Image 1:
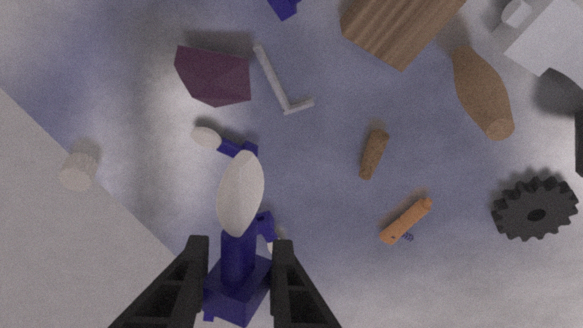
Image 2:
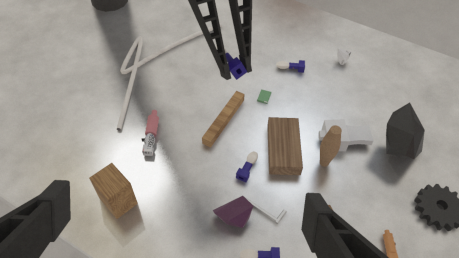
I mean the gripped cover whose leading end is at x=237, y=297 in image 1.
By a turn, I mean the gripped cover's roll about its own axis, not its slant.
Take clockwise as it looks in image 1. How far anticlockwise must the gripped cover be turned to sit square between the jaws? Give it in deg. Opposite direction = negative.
24
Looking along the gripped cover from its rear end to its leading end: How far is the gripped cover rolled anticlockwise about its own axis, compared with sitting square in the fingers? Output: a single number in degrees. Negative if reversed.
-24
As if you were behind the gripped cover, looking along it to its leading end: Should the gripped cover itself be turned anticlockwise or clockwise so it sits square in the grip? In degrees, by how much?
24° anticlockwise
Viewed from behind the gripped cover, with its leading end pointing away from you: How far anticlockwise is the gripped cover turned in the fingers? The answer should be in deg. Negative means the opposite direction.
-24
